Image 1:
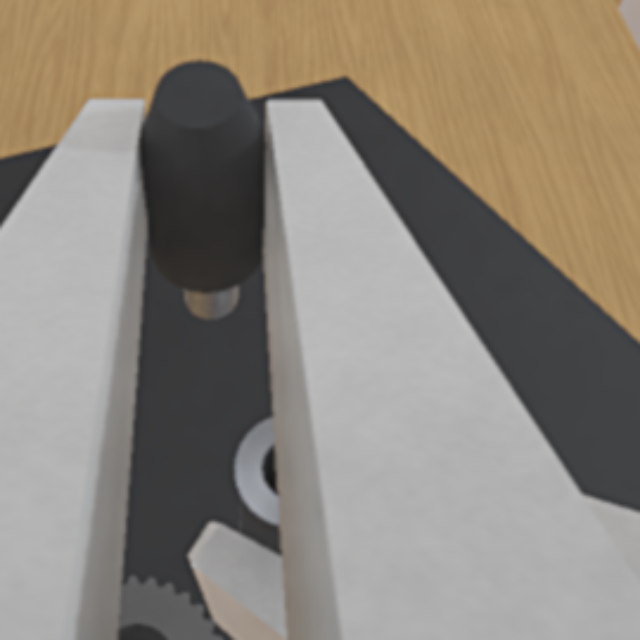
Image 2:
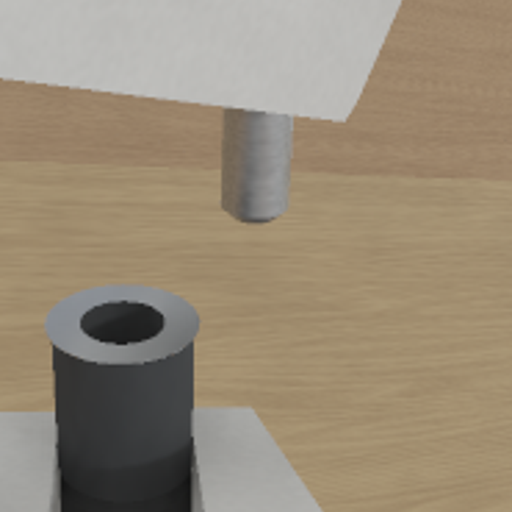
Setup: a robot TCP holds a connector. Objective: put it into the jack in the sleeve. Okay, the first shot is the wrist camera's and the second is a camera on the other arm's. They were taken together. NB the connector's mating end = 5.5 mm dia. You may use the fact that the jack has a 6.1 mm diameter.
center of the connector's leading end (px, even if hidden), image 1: [211, 299]
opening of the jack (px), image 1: [292, 469]
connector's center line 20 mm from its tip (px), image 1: [204, 190]
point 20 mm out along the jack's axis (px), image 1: [301, 377]
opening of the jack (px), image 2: [122, 322]
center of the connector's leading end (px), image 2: [254, 213]
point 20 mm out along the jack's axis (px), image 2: [116, 48]
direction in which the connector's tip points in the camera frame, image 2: [0.00, 0.85, 0.53]
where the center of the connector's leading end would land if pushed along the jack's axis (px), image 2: [254, 216]
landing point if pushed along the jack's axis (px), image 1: [211, 300]
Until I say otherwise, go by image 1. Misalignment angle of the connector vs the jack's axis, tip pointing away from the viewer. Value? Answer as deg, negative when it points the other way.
-1
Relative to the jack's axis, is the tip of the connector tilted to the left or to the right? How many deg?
1° right
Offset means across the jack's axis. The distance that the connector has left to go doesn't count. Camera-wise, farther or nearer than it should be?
Farther
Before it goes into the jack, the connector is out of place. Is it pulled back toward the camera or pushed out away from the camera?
Pushed out
